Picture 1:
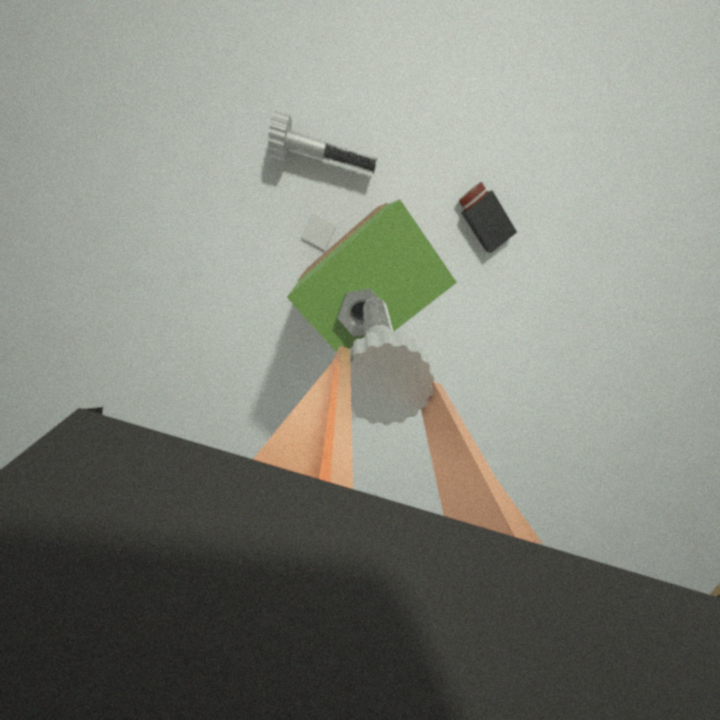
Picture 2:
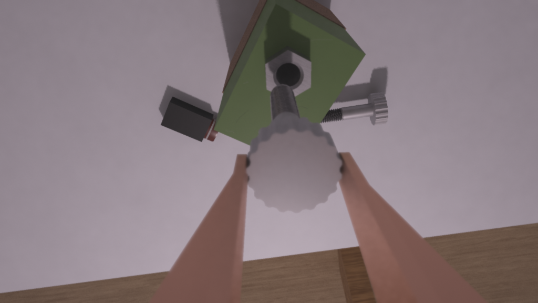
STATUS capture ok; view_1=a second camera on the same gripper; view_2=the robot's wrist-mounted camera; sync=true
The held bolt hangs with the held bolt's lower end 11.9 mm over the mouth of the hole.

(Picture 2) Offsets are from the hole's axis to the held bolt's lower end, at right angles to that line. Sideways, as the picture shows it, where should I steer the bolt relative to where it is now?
Further right
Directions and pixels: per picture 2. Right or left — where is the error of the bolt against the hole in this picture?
Left
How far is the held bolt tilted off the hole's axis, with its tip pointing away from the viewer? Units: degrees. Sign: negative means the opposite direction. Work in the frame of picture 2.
5
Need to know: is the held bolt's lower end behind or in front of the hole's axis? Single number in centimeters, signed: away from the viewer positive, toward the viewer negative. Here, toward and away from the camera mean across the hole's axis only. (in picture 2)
0.8
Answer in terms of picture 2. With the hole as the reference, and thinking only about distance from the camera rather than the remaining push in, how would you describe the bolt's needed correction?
Closer to the camera
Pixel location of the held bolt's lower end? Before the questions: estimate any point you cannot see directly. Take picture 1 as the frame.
(375, 308)
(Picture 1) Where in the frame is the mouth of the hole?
(362, 313)
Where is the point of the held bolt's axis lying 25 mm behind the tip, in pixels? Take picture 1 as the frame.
(376, 321)
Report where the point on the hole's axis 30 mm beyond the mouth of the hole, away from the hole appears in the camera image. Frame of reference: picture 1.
(364, 325)
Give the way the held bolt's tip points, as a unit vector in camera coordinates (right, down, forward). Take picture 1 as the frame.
[-0.02, -0.45, 0.89]
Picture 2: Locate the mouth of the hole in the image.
(288, 76)
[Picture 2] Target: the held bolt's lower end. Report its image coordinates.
(282, 95)
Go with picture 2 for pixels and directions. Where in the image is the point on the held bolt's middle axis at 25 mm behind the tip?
(284, 108)
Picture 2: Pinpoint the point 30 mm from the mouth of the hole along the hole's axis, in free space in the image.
(291, 93)
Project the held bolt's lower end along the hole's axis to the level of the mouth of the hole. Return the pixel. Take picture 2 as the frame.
(281, 88)
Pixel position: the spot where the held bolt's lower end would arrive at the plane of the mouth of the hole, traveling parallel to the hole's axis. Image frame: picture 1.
(373, 304)
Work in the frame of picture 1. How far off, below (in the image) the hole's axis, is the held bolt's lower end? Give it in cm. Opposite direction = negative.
-0.6
